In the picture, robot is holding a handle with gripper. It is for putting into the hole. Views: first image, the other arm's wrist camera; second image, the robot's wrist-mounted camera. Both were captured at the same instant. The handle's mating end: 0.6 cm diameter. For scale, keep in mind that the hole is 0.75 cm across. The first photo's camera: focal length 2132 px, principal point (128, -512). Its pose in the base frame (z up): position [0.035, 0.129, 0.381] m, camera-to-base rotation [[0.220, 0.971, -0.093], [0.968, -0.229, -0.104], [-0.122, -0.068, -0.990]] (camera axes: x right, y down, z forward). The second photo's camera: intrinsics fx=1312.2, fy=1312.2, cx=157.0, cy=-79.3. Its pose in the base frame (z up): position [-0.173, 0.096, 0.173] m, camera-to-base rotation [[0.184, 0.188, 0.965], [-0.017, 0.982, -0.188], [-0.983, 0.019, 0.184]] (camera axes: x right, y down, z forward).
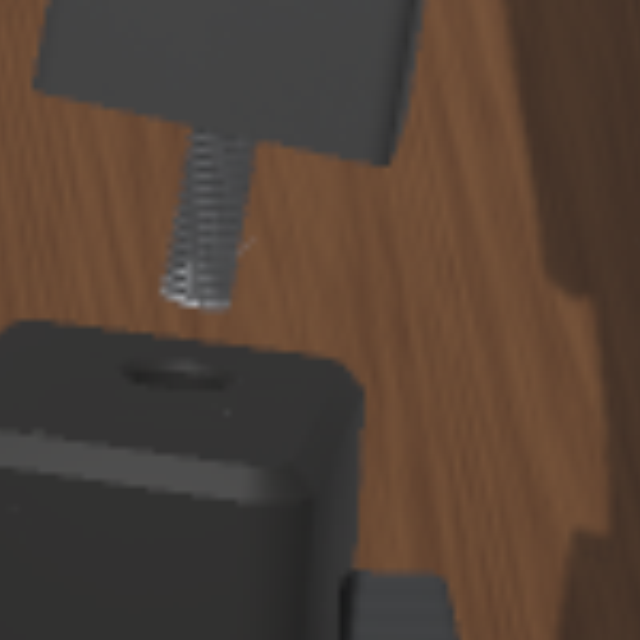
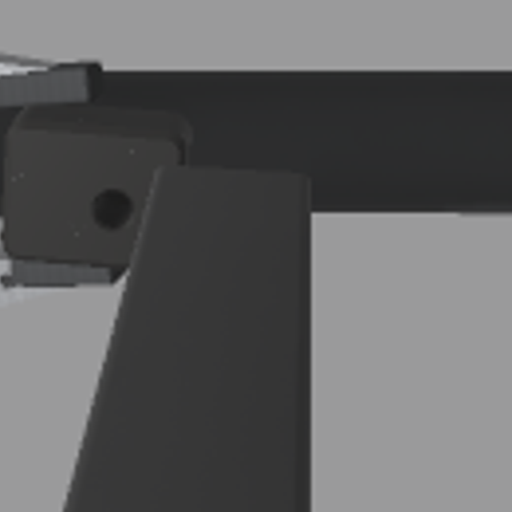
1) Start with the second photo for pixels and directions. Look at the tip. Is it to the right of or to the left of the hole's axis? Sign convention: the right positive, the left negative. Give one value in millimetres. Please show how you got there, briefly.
Tip at (235, 206), hole at (113, 210)
Gap along the axis ≈ 0.7 mm
Pushed straight in, it lands at (235, 205)
Its miss has a component of 119.0 px to the right
Scale that way ≈ 5.17 px/mm
Offset = 119.0 / 5.17 = 23.0 mm
Answer: +23.0
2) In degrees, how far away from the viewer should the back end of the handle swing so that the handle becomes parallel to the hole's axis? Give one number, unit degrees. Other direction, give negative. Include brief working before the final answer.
If it were straight, the handle would be seen about 18° from end-on
It's seen about 24° from end-on
Its back end leans 24 - 18 = 6° away from the viewer, so its tip points toward the viewer
Answer: -6
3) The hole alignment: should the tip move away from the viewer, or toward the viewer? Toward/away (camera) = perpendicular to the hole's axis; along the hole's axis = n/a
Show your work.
The second photo: tip at (235, 206), hole at (113, 210)
The first photo: tip at (195, 299), hole at (177, 374)
Let g be the gap along the axis, d the offset away from the second photo's camera, and s the offset to the right in the second photo
s ≈ 23.0 mm
In the second photo it looks -7.9 mm out along the axis: 0.32 g + 0.94 d - 0.13 s = -7.9
In the first photo it looks 5.8 mm out along the axis: 0.98 g - 0.06 d + 0.21 s = 5.8
Solving: g = 0.7 mm, d = -5.4 mm
Answer: Away
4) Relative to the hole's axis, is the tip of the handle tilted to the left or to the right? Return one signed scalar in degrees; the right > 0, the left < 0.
+1
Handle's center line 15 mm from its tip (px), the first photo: (227, 111)
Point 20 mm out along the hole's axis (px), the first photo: (197, 80)
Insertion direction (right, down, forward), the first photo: [-0.08, 0.98, -0.17]
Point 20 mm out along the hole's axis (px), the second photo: (102, 245)
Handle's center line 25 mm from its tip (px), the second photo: (227, 265)
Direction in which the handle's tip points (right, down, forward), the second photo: [0.11, -0.20, 0.97]
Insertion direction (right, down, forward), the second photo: [0.07, -0.09, 0.99]
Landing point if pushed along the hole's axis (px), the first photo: (195, 308)
